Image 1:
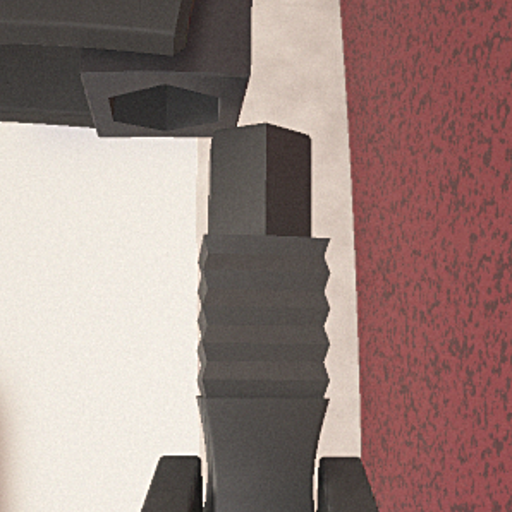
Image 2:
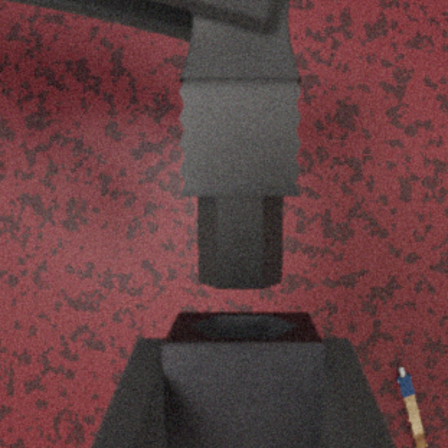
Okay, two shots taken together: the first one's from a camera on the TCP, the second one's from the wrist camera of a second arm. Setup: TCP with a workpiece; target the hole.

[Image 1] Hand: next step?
Move the workpiece 13.2 mm left. Then guide it straight in.
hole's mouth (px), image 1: [165, 109]
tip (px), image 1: [259, 141]
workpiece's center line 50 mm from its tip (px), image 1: [256, 498]
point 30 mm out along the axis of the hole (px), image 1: [160, 317]
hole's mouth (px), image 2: [243, 325]
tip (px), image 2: [240, 283]
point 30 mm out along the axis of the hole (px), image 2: [243, 138]
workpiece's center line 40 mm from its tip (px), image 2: [240, 64]
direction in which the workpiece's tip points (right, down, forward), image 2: [0.00, 0.97, 0.24]
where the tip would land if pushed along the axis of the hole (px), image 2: [240, 308]
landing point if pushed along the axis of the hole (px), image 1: [259, 110]
